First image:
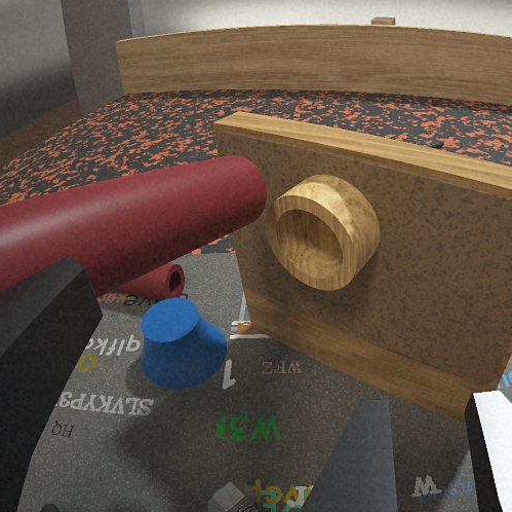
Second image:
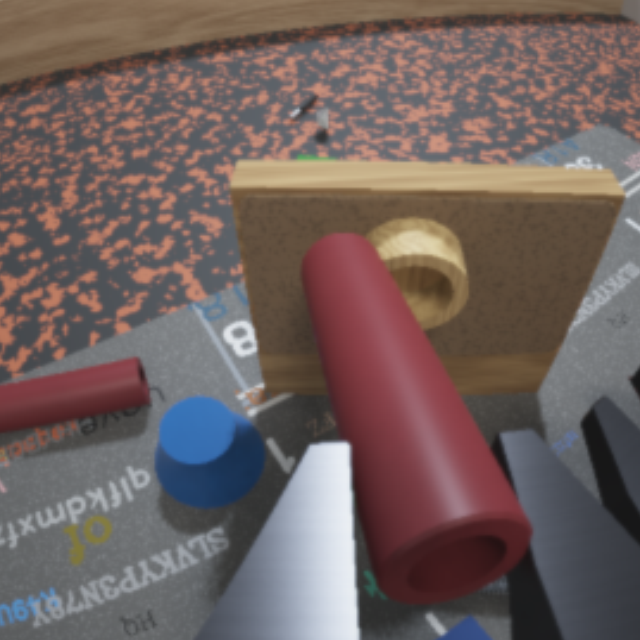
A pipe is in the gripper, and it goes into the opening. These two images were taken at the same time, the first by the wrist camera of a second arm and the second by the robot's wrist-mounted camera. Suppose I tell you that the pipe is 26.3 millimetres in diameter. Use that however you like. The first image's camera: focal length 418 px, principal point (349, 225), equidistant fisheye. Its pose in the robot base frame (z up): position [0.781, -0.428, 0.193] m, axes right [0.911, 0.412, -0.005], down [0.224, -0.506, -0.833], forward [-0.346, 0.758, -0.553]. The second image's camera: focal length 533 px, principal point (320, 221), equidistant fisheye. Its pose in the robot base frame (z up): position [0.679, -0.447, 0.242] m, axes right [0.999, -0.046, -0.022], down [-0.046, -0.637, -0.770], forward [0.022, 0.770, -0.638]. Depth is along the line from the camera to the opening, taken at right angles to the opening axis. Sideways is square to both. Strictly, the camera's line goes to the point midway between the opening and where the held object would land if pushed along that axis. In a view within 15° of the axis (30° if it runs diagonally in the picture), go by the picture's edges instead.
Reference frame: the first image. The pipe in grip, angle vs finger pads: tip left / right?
Left

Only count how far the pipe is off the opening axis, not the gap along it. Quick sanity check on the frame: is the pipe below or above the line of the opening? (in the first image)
Above

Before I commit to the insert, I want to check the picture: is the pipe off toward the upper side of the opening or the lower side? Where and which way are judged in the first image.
It's off toward the upper side in the picture.

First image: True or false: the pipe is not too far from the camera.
False

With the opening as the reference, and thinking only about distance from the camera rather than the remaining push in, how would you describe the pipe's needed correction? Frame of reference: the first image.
Closer to the camera
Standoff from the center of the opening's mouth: 8 mm
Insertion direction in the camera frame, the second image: [0.05, -0.64, 0.77]

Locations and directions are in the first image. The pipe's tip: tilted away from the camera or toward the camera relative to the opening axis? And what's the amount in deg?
21° away
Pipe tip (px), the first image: (235, 191)
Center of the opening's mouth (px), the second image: (412, 295)
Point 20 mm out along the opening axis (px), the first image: (275, 275)
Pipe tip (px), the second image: (341, 270)
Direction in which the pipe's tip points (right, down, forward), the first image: [0.30, -0.24, 0.92]
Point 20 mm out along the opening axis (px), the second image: (416, 339)
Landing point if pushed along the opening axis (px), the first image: (250, 181)
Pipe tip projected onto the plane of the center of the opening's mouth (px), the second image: (341, 253)
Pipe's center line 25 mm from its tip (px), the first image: (194, 204)

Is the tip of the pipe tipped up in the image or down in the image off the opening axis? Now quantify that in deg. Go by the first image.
6° down
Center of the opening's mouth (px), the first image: (308, 245)
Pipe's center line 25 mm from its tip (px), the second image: (356, 309)

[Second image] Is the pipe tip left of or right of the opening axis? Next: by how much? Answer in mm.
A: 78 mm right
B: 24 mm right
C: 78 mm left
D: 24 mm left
D

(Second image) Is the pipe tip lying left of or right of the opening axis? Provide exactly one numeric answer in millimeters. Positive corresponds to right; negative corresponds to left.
-24
